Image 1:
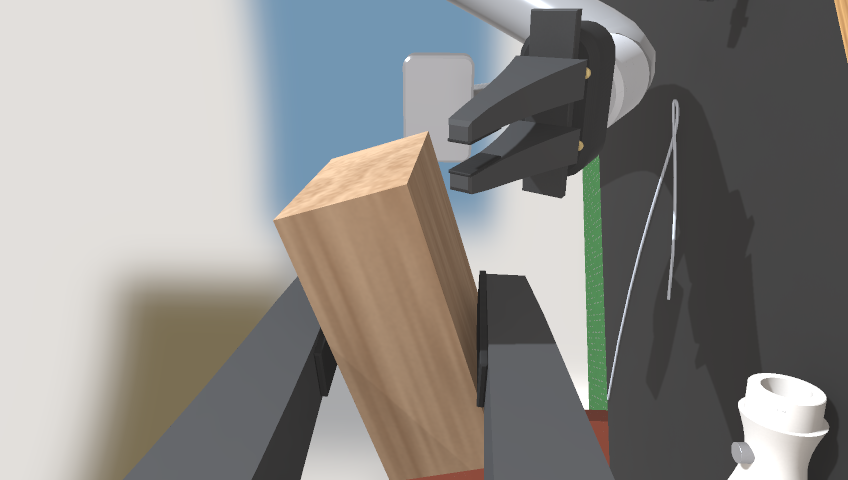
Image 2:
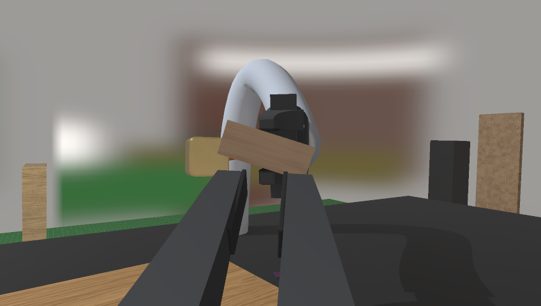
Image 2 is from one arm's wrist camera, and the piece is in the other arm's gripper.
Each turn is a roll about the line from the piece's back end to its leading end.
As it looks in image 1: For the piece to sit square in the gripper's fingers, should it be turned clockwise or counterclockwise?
clockwise
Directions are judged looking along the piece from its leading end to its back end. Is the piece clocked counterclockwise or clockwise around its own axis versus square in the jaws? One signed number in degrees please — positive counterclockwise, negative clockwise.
-18
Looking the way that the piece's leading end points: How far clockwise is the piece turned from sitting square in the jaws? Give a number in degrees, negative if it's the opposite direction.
-18
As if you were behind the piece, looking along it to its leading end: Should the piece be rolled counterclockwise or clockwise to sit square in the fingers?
clockwise
